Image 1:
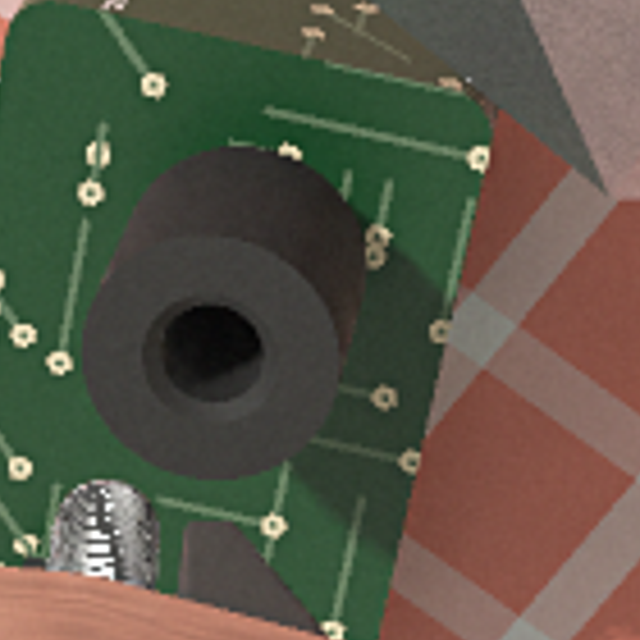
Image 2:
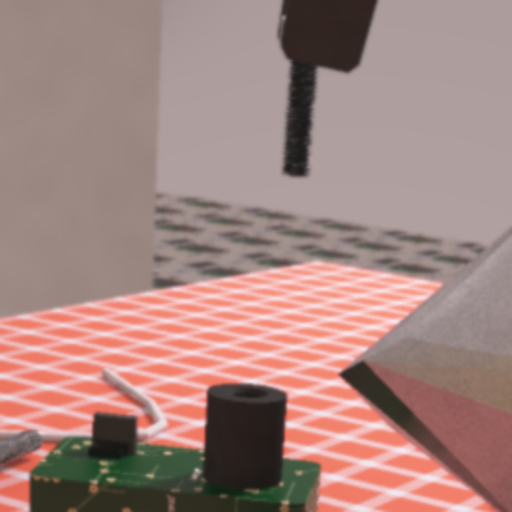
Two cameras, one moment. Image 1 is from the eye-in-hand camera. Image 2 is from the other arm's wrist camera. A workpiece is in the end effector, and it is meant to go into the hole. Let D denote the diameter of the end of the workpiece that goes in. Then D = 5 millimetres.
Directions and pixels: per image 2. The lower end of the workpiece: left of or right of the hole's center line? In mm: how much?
6 mm right

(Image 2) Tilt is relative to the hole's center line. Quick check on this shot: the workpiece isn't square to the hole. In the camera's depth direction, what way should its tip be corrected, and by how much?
Toward the camera, 6°

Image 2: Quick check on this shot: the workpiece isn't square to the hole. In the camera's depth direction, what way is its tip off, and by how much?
Away from the camera, 6°

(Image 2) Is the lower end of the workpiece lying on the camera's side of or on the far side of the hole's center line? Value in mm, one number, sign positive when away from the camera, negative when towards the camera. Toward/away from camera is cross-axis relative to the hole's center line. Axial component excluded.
0

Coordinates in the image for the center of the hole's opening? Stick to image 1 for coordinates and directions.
[210, 359]

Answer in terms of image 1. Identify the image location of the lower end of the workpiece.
[107, 527]

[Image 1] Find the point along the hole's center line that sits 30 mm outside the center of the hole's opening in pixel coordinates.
[130, 578]

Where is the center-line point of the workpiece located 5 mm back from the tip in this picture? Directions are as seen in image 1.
[102, 570]

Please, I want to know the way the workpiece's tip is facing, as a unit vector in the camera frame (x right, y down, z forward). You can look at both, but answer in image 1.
[0.01, -0.44, 0.90]

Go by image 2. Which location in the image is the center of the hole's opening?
[247, 392]

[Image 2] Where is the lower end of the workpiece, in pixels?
[295, 174]

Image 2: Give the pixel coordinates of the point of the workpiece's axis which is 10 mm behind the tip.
[300, 112]

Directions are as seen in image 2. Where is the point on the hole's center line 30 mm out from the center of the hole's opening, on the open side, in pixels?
[257, 218]

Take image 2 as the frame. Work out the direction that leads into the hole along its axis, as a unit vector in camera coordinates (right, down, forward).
[-0.08, 0.92, 0.38]

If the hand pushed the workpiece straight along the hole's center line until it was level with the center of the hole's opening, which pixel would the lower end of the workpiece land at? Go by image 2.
[280, 394]

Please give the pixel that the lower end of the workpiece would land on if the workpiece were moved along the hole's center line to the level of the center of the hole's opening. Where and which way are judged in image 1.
[211, 257]
